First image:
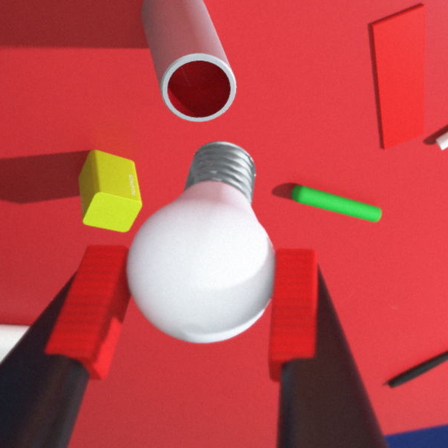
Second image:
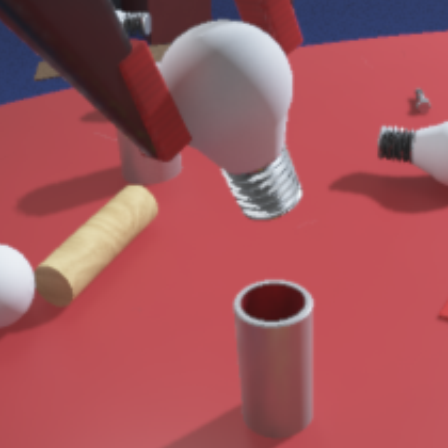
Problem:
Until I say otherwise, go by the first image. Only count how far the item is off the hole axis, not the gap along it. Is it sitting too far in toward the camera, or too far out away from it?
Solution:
Too far out away from it

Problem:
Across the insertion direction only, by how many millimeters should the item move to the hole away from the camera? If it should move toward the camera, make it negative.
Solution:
-0.8 mm

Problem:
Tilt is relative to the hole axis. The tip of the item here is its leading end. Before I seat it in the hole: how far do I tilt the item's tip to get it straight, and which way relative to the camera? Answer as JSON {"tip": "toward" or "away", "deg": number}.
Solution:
{"tip": "toward", "deg": 7.5}

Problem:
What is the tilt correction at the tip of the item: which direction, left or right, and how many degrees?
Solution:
Left, 18.0°

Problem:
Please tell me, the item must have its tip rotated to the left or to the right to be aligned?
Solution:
To the left.

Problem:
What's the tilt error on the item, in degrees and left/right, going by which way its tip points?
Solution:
18.0° right
